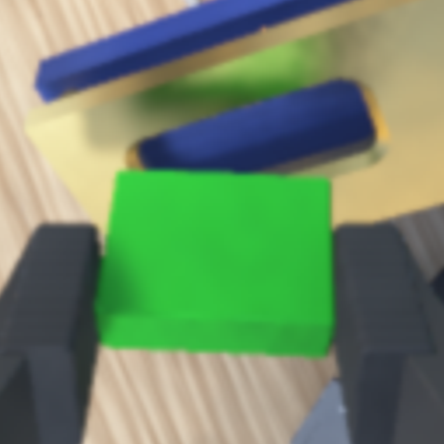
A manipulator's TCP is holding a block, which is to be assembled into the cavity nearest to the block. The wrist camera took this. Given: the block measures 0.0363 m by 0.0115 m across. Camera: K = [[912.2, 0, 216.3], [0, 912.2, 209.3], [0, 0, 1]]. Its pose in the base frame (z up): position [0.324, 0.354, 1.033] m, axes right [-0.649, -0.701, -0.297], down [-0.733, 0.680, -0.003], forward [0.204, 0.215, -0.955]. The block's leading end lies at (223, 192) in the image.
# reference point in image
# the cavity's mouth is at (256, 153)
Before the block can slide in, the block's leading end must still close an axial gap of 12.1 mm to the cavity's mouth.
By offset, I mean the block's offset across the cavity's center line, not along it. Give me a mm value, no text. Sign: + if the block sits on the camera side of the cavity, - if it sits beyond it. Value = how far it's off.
2.1
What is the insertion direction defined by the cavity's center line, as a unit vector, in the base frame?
[0.67, -0.35, -0.66]
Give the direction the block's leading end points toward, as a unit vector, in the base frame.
[0.67, -0.44, -0.60]
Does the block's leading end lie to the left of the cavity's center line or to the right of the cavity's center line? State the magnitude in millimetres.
left, 5.9 mm
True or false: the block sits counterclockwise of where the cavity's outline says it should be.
False.
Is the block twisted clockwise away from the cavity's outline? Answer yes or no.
Yes
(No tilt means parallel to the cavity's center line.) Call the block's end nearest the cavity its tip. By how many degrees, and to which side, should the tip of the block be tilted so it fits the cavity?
3° to the left
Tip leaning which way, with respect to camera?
Toward the camera.
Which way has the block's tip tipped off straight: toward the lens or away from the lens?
Toward the lens, by 5°.
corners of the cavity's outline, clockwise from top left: (126, 151), (356, 80), (385, 155), (169, 216)
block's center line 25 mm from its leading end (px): (215, 317)
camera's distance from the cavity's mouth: 16.7 cm
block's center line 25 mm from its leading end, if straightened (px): (222, 308)
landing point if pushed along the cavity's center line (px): (223, 145)
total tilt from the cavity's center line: 6°
